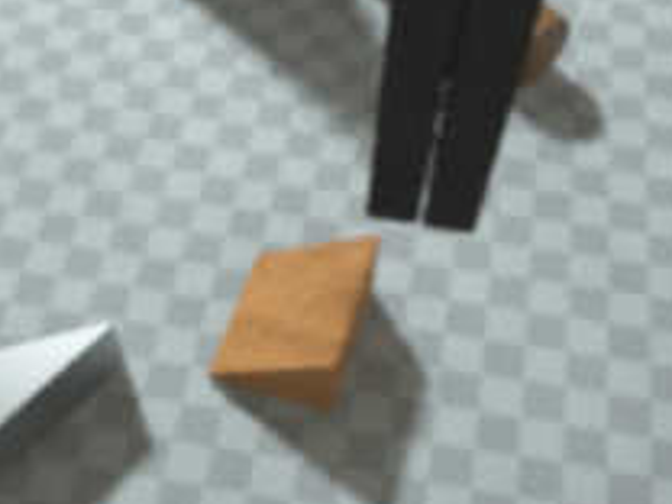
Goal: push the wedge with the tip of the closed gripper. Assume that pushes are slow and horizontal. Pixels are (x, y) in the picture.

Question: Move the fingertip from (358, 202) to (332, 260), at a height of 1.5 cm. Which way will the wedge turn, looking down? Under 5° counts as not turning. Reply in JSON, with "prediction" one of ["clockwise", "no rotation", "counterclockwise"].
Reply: {"prediction": "no rotation"}
